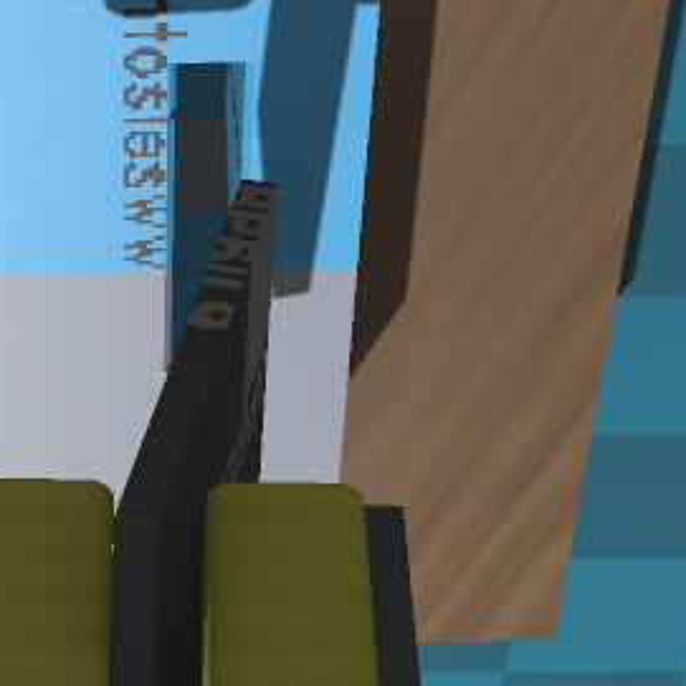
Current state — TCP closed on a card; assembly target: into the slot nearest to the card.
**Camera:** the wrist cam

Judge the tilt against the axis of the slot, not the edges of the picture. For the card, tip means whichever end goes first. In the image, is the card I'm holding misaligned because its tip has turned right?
Yes
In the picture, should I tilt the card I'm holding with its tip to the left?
Yes
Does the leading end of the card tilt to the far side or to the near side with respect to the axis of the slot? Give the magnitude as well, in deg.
far side, 19°
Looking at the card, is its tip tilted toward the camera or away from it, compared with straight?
away
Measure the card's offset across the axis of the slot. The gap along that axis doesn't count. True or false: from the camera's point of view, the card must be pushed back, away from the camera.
False
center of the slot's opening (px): (206, 225)
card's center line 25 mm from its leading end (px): (159, 637)
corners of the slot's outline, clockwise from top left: (176, 68), (246, 67), (233, 366), (170, 367)
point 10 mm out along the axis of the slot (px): (216, 358)
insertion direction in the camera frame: [-0.04, -0.60, 0.80]
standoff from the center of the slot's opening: 6 mm
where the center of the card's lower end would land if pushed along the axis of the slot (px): (242, 276)
